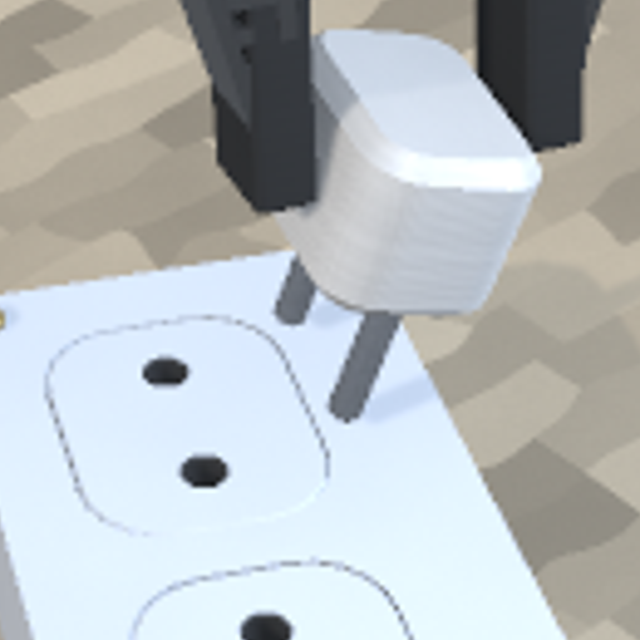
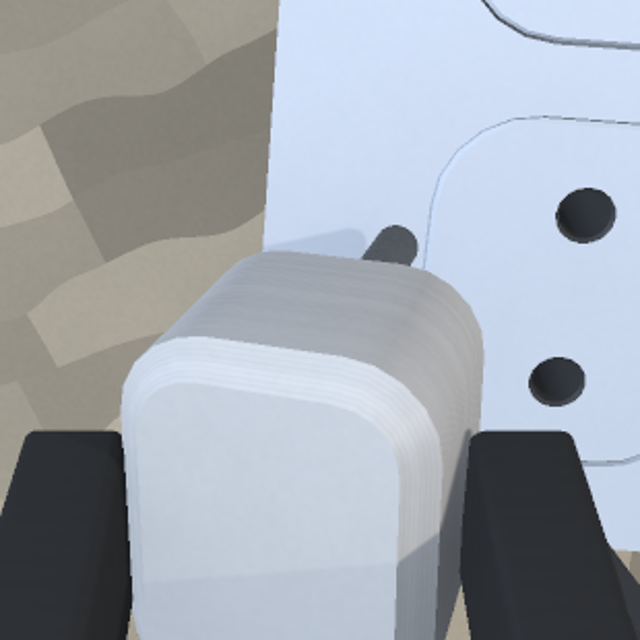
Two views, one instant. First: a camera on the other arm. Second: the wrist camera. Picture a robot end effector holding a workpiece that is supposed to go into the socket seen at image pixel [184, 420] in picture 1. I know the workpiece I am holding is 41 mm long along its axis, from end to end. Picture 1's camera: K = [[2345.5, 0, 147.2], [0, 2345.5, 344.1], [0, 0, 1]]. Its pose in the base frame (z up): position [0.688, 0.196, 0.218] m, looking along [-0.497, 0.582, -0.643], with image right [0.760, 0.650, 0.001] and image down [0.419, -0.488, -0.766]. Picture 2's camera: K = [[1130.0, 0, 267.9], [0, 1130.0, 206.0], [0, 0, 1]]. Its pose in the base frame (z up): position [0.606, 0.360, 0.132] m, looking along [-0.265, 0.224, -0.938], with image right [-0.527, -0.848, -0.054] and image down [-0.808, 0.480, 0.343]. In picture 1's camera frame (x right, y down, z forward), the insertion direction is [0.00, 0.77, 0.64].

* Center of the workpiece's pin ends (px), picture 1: [314, 364]
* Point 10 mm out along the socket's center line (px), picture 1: [185, 359]
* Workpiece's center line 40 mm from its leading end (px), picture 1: [421, 99]
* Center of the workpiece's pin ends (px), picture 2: [395, 329]
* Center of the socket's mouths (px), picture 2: [571, 301]
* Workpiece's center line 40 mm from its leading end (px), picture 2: [268, 555]
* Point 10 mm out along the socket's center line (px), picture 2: [591, 345]
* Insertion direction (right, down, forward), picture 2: [0.05, -0.34, 0.94]
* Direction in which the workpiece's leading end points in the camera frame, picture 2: [0.33, -0.31, 0.89]
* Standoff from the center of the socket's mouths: 2.3 mm
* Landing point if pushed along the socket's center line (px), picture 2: [394, 320]
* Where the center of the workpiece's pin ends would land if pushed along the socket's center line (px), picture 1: [313, 378]

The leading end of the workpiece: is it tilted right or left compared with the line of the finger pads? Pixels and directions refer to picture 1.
Left

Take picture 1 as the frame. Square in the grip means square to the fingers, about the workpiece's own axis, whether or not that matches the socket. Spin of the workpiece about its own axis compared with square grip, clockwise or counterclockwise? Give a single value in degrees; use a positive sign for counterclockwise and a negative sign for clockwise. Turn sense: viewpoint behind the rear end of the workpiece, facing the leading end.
-0.2

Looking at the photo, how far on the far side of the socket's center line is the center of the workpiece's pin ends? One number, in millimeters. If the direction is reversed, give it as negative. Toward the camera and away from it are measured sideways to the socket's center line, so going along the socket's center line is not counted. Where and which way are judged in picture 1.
9.0

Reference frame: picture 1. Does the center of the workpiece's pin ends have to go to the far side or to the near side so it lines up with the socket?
Near side

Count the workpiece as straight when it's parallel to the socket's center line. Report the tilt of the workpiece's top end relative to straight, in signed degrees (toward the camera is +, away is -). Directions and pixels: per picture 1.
-4.9°

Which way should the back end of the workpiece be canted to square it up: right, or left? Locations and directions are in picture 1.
It should be canted left.

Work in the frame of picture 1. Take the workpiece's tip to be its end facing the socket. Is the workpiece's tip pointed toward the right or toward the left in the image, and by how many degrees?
Toward the left, 15.4°

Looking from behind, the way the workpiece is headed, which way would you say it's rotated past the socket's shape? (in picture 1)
Counterclockwise.

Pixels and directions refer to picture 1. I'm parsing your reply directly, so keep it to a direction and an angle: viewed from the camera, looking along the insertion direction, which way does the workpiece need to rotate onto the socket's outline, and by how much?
clockwise 4.4°

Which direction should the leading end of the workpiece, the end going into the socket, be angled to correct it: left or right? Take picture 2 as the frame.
left

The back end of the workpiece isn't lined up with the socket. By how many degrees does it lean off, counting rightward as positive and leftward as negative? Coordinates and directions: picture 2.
-15.0°
